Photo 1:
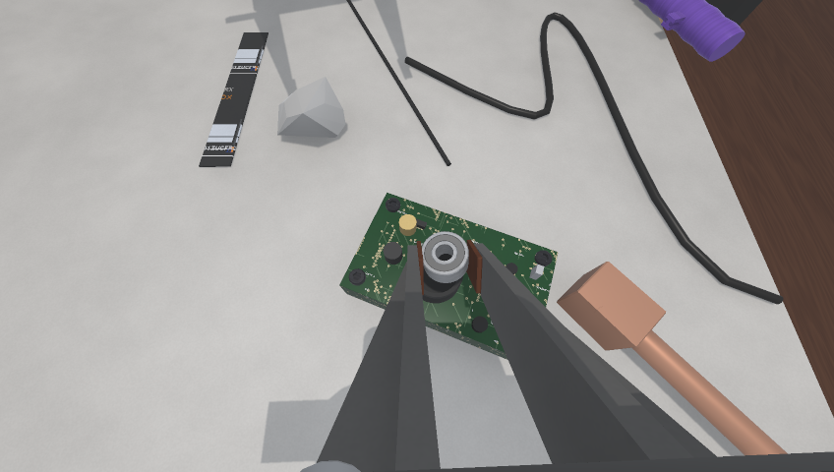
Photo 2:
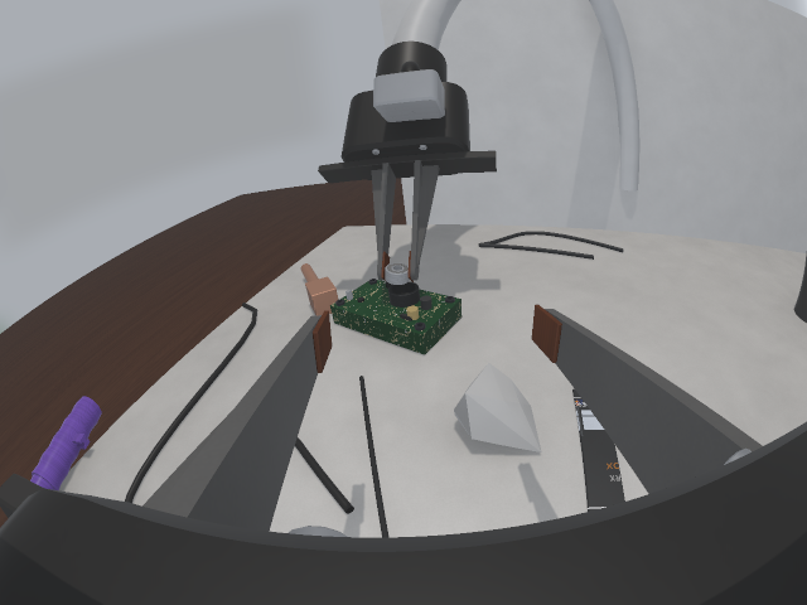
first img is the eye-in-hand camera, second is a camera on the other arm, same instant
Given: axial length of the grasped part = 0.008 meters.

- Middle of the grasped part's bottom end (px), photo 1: (445, 261)
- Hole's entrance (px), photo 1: (436, 270)
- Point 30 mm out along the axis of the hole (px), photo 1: (443, 239)
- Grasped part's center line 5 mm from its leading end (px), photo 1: (444, 255)
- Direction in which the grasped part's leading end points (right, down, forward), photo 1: [0.15, 0.45, 0.88]
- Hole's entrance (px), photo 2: (403, 287)
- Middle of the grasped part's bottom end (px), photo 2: (397, 278)
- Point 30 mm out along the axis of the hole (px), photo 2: (398, 246)
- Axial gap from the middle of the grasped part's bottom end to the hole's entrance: 7.5 mm
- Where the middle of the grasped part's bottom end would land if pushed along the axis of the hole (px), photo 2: (398, 288)
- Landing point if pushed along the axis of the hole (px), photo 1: (444, 268)

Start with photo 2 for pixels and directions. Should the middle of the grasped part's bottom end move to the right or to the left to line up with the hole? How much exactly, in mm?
3.2 mm right

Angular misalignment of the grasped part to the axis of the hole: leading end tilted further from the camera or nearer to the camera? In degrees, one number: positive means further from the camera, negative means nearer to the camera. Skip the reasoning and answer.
6

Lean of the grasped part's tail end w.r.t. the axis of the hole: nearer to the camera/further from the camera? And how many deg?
6 degrees nearer

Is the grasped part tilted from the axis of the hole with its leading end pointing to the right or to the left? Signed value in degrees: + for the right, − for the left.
-8

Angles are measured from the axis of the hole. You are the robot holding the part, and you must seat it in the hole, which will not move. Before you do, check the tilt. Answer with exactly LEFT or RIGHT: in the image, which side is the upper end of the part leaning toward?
RIGHT

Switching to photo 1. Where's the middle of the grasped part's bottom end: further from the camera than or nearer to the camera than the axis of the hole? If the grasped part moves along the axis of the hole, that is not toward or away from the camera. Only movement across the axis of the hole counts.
Further
